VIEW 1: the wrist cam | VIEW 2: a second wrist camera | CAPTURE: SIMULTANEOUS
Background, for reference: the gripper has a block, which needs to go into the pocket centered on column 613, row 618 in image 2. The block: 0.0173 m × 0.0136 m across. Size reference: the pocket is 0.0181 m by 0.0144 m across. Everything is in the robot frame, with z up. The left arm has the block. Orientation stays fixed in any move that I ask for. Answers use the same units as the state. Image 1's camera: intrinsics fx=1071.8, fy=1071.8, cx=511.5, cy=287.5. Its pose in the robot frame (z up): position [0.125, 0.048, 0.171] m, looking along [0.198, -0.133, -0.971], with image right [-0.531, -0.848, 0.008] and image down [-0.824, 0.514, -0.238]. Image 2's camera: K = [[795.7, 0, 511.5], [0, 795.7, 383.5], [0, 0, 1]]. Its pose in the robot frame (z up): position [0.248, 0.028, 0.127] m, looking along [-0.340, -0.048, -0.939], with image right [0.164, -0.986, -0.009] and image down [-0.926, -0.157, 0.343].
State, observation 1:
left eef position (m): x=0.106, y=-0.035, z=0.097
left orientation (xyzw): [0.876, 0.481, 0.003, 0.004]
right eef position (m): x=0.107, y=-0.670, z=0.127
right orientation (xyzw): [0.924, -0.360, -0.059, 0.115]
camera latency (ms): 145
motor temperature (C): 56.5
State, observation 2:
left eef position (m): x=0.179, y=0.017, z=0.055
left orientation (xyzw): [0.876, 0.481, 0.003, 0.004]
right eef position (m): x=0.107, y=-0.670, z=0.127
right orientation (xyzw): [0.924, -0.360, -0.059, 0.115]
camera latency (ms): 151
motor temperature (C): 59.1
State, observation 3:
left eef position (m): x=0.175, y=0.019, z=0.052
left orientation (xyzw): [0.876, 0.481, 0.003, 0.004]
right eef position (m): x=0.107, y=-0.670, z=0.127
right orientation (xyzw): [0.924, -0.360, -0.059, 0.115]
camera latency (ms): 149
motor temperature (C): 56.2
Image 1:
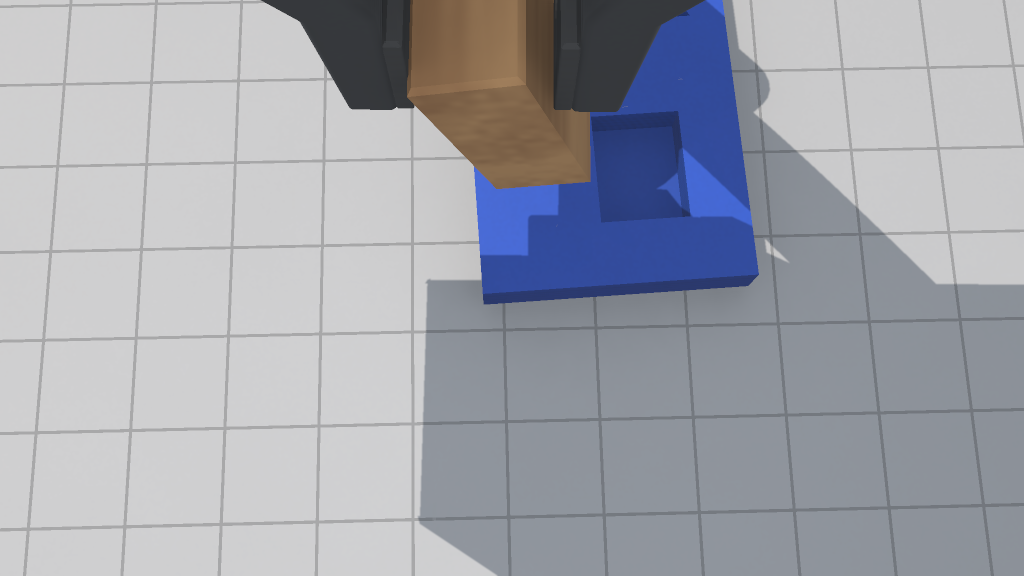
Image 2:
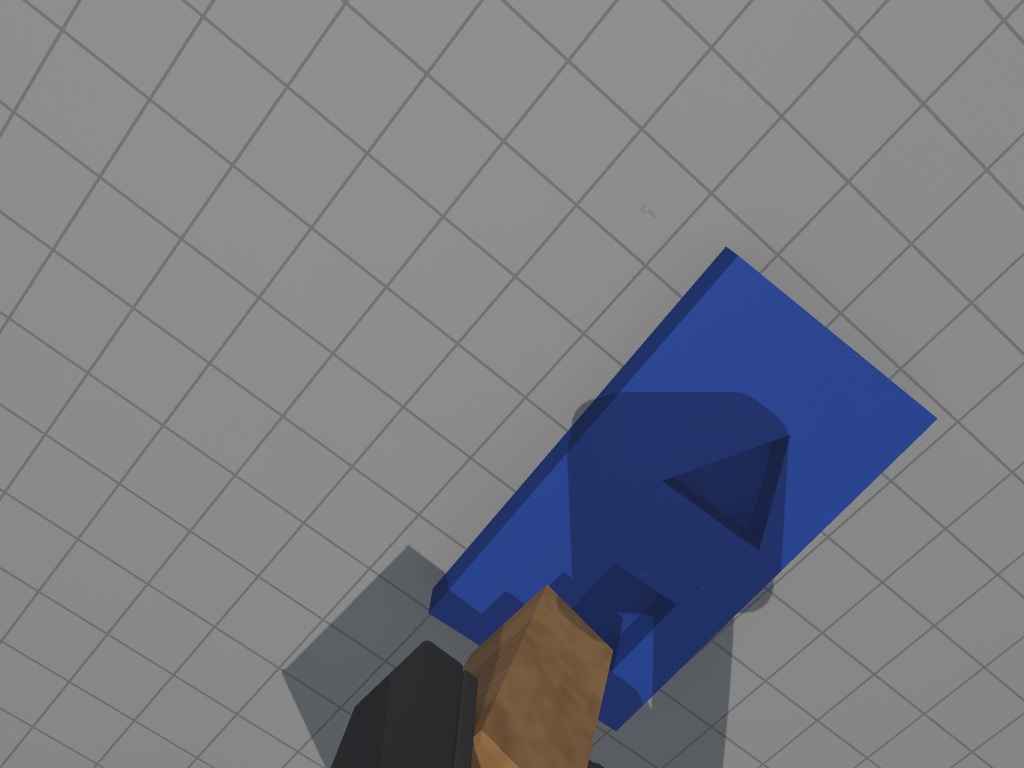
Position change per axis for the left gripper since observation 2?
x=-0.004, y=0.002, z=-0.003
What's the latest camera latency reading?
149 ms
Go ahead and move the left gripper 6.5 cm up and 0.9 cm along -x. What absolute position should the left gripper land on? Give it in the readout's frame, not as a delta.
x=0.166, y=0.019, z=0.117
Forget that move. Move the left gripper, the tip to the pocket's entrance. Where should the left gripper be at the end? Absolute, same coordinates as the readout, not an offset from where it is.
x=0.168, y=0.004, z=0.032
